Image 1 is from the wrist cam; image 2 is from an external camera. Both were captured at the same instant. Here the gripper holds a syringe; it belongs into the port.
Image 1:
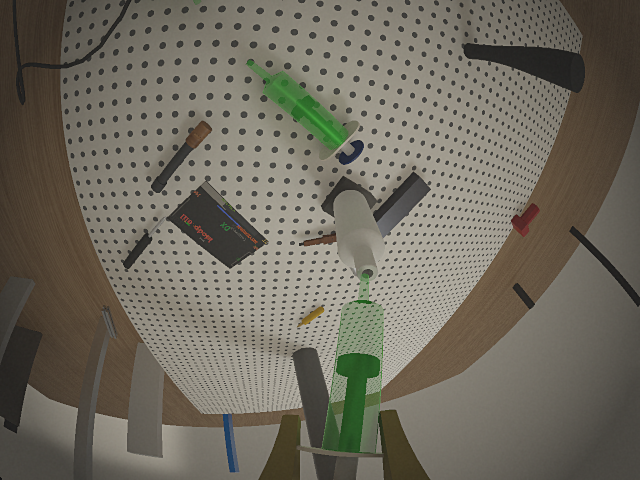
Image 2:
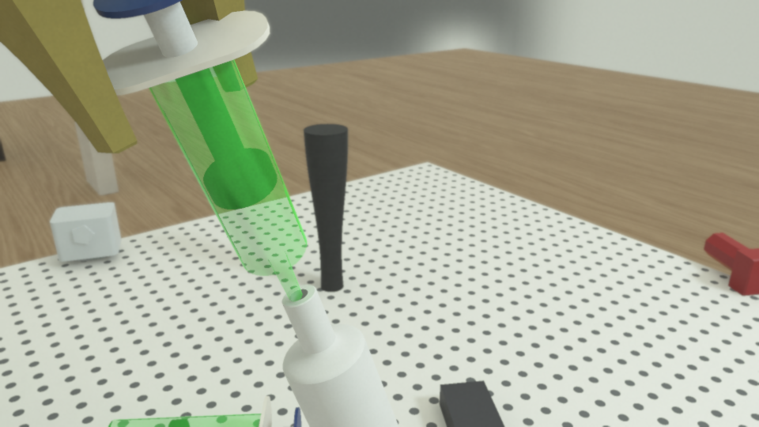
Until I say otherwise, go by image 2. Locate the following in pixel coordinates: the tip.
(295, 296)
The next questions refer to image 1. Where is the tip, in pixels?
(364, 276)
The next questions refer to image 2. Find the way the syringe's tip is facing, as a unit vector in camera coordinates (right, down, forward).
[0.20, 0.72, 0.67]
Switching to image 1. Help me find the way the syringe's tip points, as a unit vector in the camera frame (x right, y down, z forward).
[0.15, -0.68, 0.72]
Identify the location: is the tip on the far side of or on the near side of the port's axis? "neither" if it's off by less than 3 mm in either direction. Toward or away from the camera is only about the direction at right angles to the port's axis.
neither
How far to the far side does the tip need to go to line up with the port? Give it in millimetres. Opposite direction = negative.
-0.4
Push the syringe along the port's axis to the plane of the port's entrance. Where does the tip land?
(364, 275)
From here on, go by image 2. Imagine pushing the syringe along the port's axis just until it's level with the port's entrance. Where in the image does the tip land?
(296, 298)
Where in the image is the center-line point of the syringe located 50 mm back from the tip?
(242, 181)
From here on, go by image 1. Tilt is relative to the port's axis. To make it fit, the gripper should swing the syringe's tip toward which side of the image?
Left
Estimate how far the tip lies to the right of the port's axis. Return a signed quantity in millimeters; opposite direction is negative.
-1.8
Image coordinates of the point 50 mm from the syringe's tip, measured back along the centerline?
(358, 364)
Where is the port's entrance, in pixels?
(367, 273)
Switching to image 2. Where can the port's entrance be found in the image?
(298, 295)
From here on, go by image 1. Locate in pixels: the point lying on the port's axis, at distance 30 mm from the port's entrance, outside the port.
(376, 313)
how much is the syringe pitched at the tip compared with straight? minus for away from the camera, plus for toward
+11°
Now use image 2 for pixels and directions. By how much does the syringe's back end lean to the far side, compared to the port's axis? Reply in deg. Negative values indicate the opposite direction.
-16
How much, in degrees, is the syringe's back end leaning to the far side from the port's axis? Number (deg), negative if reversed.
-16
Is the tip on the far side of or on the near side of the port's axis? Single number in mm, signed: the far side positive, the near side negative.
-1.6
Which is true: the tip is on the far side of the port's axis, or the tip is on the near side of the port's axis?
Near side
